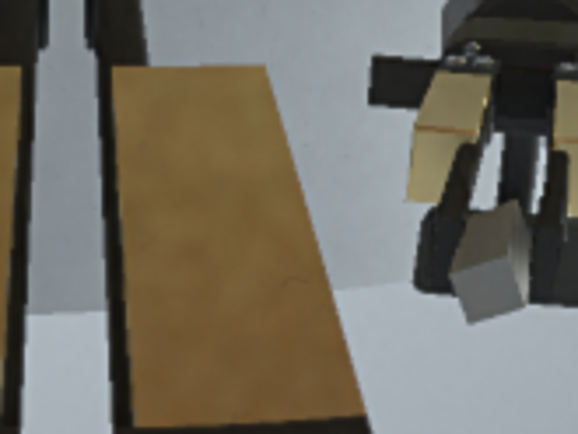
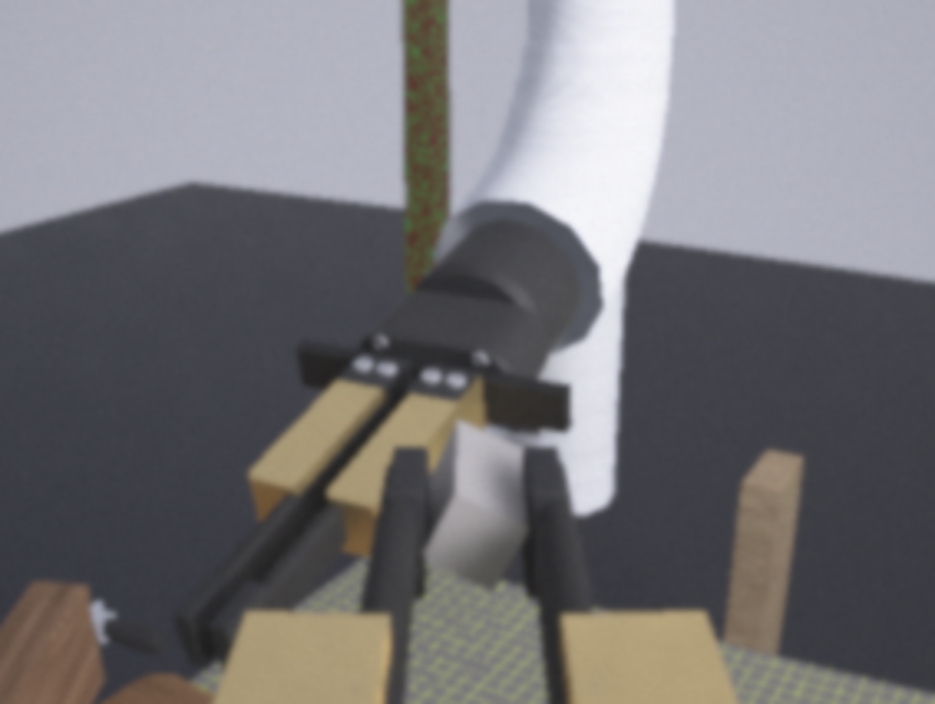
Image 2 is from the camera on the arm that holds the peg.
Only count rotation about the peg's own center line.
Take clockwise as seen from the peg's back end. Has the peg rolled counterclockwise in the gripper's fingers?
No
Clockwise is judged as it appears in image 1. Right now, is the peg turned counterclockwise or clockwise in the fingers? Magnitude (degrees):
Counterclockwise, 26°
